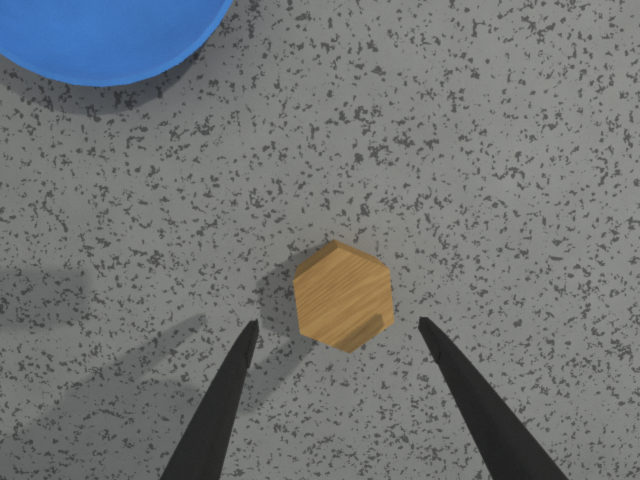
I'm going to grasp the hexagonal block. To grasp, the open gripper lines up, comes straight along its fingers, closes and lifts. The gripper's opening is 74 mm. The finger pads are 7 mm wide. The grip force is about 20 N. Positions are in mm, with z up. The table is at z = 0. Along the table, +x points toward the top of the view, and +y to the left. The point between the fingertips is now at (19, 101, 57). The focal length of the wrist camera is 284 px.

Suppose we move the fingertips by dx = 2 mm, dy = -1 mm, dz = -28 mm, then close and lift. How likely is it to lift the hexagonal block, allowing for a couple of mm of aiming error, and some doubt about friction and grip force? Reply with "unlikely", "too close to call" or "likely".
likely

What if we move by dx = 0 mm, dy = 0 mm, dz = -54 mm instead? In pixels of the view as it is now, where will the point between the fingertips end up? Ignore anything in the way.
(332, 289)

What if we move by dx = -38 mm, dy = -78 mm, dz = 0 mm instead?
(499, 397)

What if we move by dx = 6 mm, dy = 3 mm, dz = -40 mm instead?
(328, 286)

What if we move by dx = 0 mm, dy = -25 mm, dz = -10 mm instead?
(387, 315)
